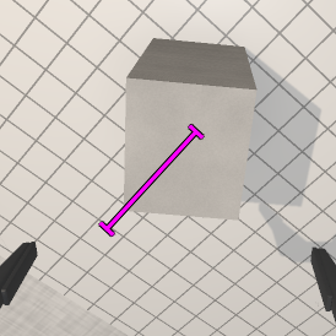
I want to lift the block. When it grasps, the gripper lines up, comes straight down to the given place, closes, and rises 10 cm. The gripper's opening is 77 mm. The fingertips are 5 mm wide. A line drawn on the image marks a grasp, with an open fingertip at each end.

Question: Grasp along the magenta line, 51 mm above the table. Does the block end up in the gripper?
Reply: No.
